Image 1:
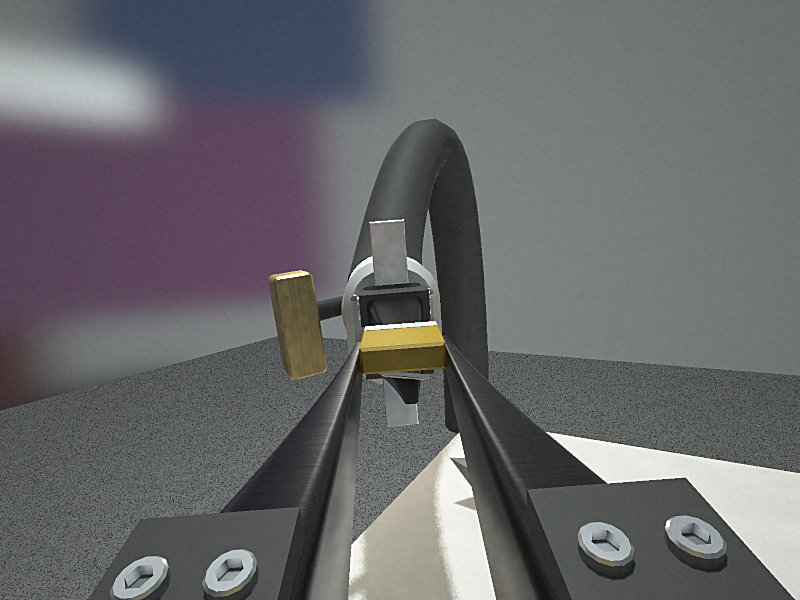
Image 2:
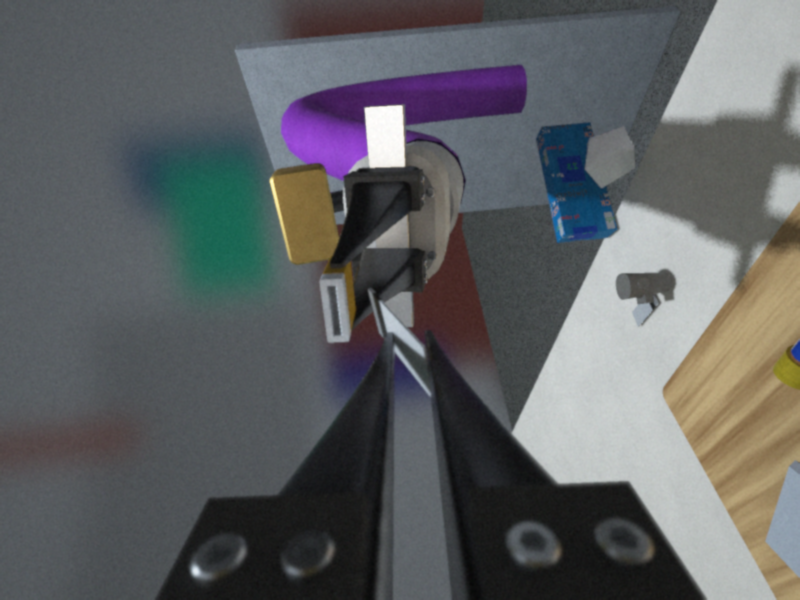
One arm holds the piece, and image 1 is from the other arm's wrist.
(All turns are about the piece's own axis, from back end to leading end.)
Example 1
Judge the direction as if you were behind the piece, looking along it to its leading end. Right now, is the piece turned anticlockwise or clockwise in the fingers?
Anticlockwise

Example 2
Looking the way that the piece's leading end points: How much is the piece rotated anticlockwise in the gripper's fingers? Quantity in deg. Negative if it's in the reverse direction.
9
